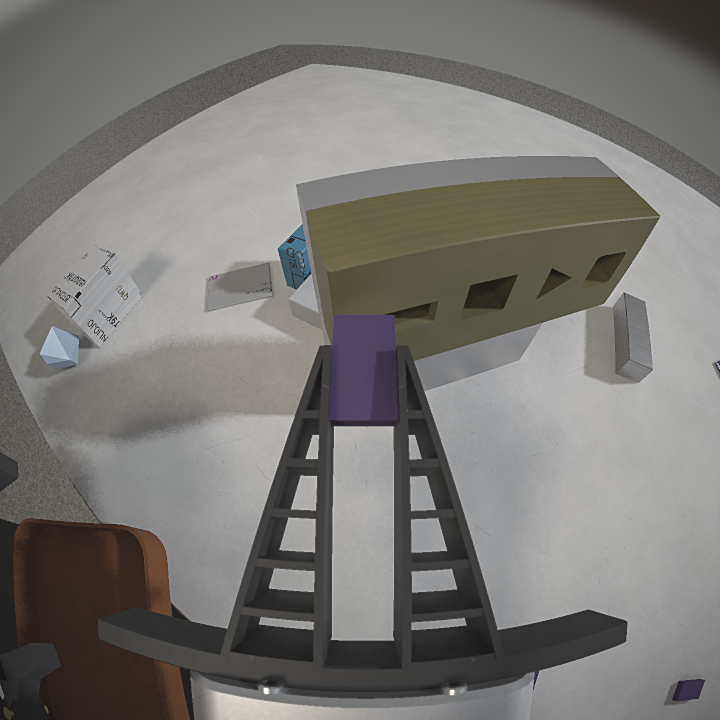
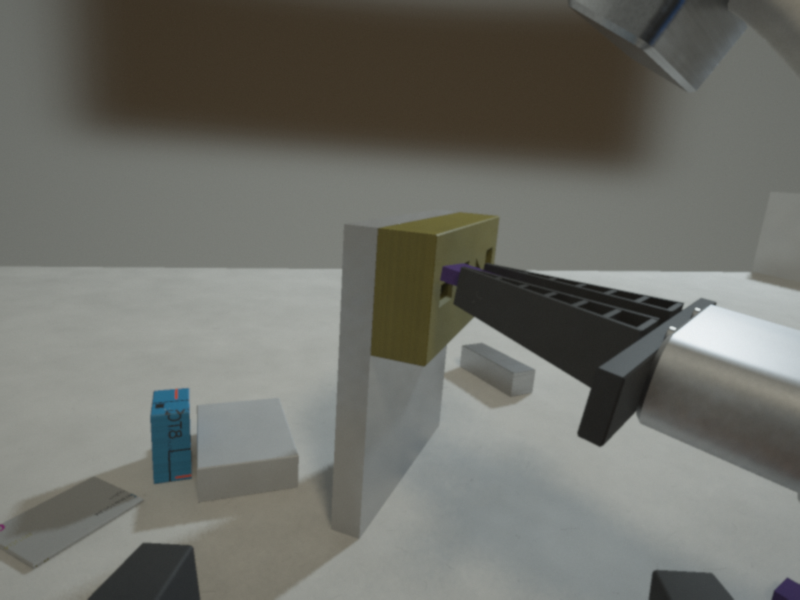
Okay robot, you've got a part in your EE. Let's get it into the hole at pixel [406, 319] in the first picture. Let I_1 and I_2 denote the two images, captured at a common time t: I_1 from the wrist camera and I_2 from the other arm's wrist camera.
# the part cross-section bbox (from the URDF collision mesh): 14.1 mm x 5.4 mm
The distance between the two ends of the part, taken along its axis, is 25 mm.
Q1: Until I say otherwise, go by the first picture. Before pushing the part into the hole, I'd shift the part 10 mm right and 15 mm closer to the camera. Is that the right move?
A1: Not yet. That move goes the wrong way. Swing the part's tail end 19° right, pivoting on its tip. Move the part 10 mm right and 15 mm farther from the camera. Then guide it straight in.
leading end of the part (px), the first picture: (364, 320)
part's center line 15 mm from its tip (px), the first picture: (363, 379)
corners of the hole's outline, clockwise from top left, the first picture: (381, 318), (433, 305), (430, 319), (380, 332)
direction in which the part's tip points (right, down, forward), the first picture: [0.01, -0.91, 0.41]
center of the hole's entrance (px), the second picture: (446, 291)
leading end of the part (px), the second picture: (451, 271)
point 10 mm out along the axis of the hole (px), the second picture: (470, 295)
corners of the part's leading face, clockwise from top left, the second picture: (442, 266), (463, 263), (460, 276), (439, 280)
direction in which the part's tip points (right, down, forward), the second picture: [-0.76, -0.31, 0.57]
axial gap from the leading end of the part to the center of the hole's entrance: 5 mm
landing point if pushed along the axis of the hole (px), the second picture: (438, 269)
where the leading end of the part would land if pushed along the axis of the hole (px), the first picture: (357, 305)
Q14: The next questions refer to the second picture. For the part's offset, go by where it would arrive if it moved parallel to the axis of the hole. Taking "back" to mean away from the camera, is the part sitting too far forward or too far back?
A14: too far forward
